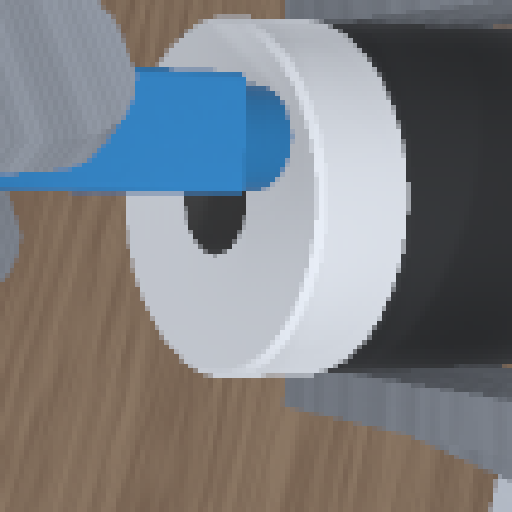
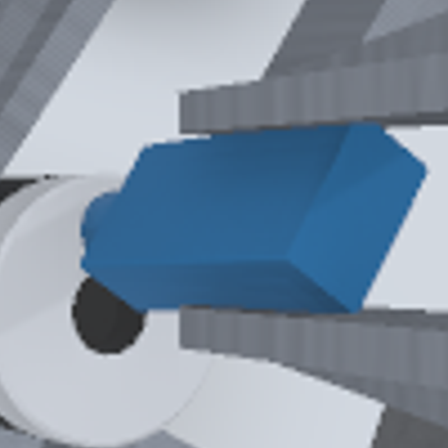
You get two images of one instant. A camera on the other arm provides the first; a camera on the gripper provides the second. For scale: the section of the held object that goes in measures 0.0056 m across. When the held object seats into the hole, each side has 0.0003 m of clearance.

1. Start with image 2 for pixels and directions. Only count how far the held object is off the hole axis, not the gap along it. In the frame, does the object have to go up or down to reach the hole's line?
It has to go down in the frame.

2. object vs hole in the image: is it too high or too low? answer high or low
high

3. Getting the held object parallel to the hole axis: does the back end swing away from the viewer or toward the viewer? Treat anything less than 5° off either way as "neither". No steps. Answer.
neither
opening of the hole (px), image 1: [215, 197]
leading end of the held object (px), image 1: [261, 138]
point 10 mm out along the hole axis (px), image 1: [61, 198]
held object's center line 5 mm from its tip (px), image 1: [186, 135]
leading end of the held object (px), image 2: [112, 230]
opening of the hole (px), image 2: [109, 311]
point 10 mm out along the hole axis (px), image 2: [175, 317]
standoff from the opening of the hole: 0.2 mm
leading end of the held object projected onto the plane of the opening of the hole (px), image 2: [111, 230]
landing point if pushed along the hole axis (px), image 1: [265, 138]
